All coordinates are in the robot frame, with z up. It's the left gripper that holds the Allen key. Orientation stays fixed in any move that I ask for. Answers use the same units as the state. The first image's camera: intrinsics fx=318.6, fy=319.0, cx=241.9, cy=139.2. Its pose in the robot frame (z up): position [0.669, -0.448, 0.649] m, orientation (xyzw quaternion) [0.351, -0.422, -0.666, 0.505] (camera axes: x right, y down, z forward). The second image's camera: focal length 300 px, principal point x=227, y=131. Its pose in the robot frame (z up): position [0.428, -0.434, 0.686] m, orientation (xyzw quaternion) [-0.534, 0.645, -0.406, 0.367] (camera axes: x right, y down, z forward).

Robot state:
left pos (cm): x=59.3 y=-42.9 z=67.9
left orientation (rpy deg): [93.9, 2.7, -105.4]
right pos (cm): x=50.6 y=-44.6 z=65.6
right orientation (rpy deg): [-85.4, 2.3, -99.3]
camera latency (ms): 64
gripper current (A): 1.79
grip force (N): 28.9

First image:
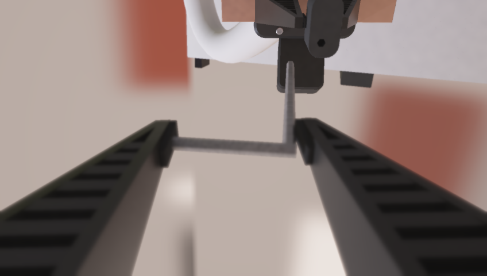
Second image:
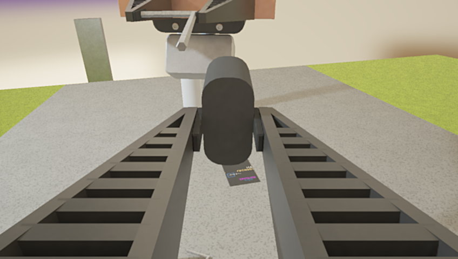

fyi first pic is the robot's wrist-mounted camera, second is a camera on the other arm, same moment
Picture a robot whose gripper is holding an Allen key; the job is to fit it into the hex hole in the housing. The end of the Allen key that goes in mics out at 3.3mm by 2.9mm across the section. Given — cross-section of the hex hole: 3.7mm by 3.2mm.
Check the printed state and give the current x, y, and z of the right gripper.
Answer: x=50.6 y=-44.6 z=65.6
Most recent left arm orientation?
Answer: [93.9, 2.7, -105.4]
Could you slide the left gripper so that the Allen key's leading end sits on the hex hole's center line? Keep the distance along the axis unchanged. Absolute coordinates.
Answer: x=59.2 y=-44.2 z=66.9
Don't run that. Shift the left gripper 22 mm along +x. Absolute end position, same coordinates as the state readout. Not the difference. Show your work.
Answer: Now at x=59.3 y=-42.9 z=67.9
Move by x=2.2 y=0.0 z=0.0
x: 59.3 + 2.2 = 61.5
y: -42.9 + 0.0 = -42.9
z: 67.9 + 0.0 = 67.9
Answer: x=61.5 y=-42.9 z=67.9
